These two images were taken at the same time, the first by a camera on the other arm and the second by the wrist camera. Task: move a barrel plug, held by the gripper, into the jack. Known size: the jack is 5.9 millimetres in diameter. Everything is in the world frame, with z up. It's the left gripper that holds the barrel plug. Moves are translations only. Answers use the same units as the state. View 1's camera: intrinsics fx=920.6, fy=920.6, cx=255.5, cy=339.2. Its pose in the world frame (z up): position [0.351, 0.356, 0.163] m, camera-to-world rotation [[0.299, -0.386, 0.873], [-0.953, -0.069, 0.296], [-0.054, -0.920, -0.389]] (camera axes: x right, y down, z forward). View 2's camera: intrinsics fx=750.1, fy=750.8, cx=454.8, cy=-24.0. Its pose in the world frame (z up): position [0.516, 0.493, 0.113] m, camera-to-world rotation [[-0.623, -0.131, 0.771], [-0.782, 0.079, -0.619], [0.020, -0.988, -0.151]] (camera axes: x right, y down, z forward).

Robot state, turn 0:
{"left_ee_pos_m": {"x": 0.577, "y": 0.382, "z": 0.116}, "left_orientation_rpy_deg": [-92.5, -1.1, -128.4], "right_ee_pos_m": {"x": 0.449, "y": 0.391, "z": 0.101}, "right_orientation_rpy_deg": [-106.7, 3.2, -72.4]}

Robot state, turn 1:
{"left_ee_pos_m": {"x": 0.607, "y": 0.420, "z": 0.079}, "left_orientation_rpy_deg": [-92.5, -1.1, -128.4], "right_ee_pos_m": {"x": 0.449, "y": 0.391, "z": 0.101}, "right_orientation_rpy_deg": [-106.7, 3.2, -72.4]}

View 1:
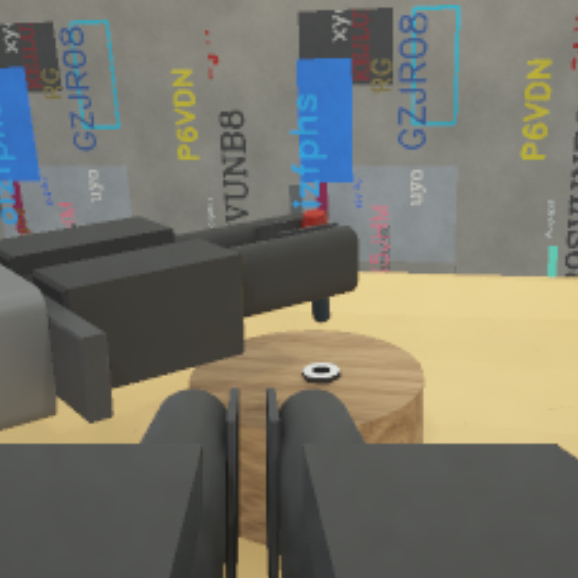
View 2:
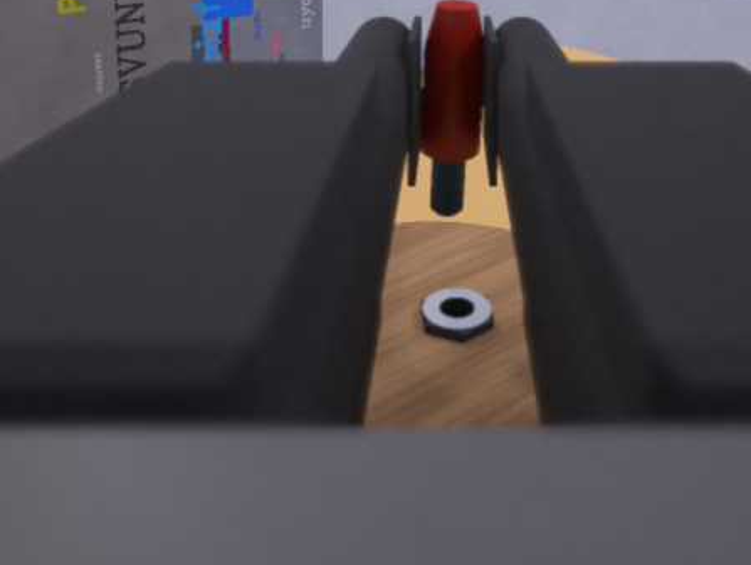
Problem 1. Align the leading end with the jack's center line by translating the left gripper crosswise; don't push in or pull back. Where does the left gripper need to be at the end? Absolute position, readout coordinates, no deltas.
{"x": 0.604, "y": 0.420, "z": 0.079}
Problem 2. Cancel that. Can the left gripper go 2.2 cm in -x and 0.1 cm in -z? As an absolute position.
{"x": 0.585, "y": 0.420, "z": 0.078}
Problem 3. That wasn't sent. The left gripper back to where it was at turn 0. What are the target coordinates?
{"x": 0.577, "y": 0.382, "z": 0.116}
